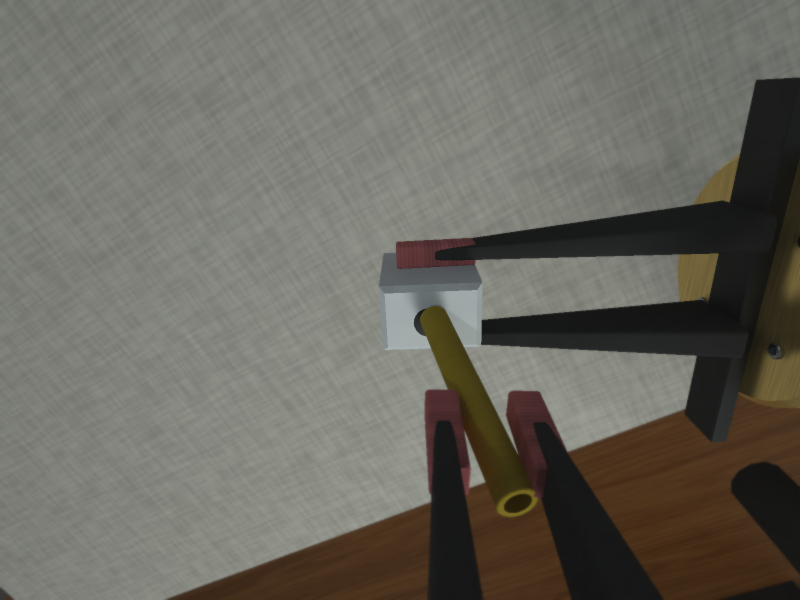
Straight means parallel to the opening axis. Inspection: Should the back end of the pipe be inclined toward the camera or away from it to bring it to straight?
The back end should be inclined 11° toward the camera.
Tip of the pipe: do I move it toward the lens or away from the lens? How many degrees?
Away from the lens, 11°
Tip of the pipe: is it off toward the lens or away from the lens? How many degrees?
Toward the lens, 11°
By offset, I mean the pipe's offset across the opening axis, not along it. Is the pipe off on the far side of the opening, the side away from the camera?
No
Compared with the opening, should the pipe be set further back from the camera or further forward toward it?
Further back
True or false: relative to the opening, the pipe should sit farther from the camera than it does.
True
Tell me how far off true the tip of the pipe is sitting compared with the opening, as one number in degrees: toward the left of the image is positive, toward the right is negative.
10°
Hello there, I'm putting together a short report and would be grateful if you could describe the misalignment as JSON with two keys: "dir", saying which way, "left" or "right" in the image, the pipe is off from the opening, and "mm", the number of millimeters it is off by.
{"dir": "right", "mm": 1.3}
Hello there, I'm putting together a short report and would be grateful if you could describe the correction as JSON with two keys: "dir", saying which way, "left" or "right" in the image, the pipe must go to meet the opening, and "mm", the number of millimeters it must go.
{"dir": "left", "mm": 1.3}
